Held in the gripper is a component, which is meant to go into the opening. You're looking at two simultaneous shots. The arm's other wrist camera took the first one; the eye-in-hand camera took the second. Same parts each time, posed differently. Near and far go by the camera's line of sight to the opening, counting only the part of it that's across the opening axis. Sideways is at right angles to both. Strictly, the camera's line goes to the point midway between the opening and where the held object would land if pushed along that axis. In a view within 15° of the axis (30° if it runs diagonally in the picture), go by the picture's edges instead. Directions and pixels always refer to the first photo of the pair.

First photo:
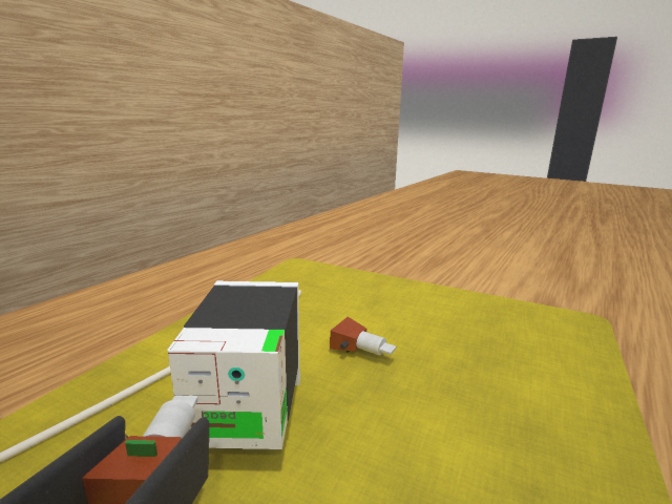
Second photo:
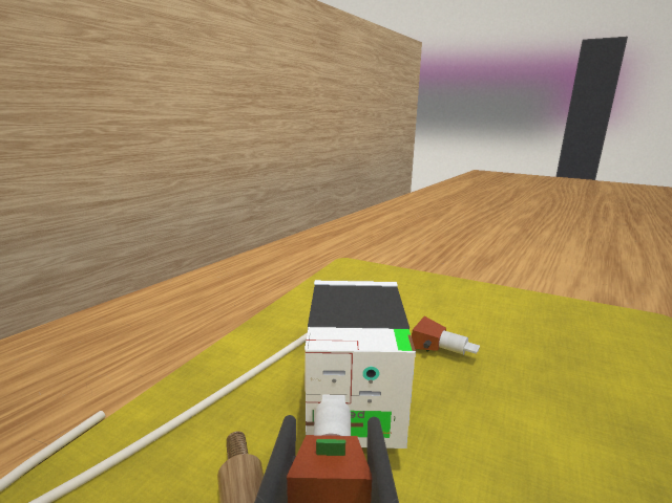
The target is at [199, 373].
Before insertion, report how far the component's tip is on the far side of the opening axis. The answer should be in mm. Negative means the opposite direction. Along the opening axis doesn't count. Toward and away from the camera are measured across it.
-0.1
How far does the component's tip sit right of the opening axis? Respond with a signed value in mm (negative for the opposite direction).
0.1
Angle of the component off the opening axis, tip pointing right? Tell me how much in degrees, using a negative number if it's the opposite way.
0
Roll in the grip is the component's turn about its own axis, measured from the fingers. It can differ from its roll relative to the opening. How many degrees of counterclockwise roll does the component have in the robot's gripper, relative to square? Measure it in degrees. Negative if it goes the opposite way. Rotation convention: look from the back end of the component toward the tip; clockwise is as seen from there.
0
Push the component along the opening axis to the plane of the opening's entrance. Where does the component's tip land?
[199, 373]

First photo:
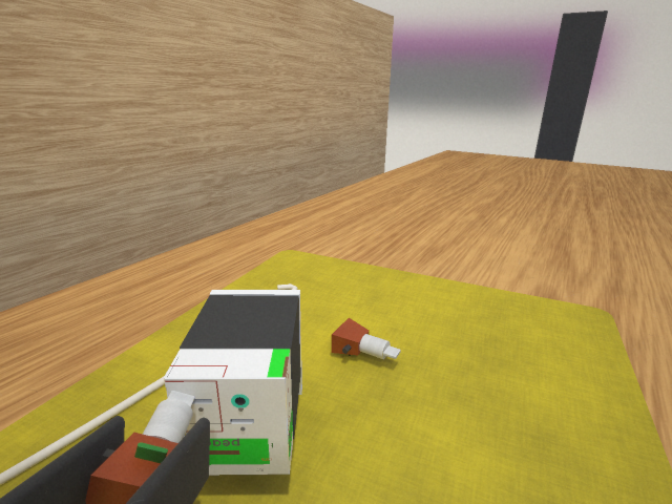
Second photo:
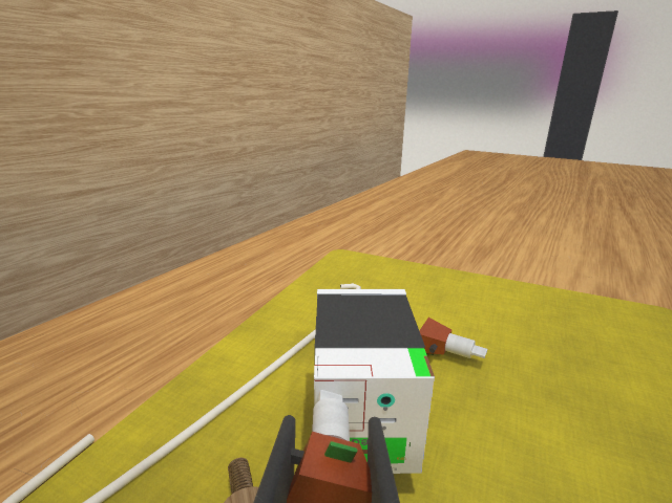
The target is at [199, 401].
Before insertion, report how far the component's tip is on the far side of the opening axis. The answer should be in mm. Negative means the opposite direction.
-0.5
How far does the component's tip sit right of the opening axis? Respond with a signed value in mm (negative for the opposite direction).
-7.3
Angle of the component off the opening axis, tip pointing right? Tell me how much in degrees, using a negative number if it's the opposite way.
0
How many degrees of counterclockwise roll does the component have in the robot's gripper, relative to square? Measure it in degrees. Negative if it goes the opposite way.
-20
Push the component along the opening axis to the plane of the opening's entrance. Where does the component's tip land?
[183, 394]
